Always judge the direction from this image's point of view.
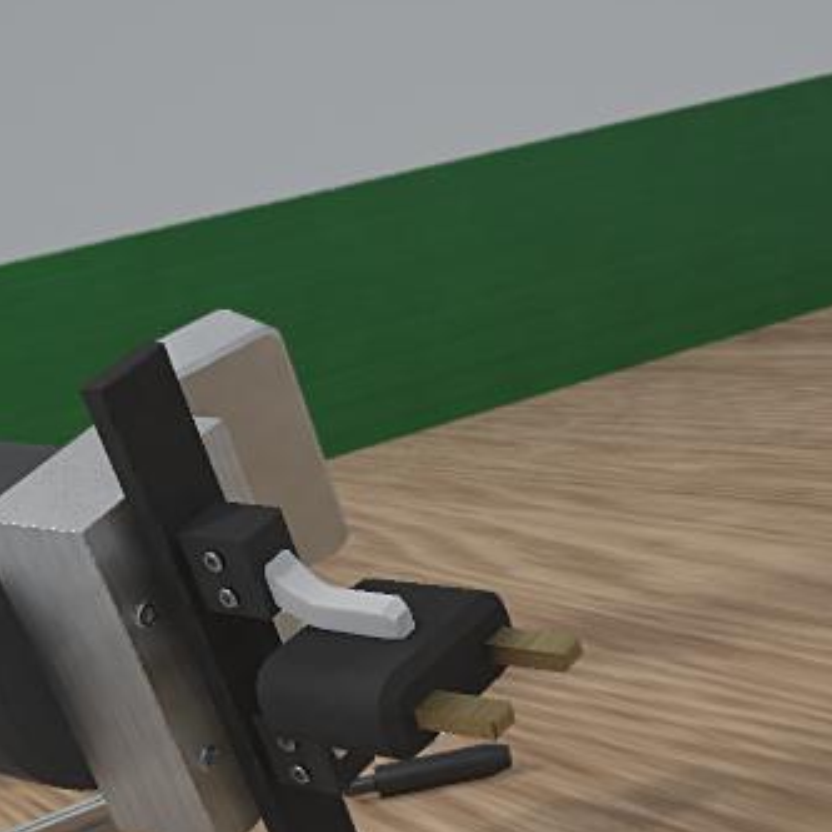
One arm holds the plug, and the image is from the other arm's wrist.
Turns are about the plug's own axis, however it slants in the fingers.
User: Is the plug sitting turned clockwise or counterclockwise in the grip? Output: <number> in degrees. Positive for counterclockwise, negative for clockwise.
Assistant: -5
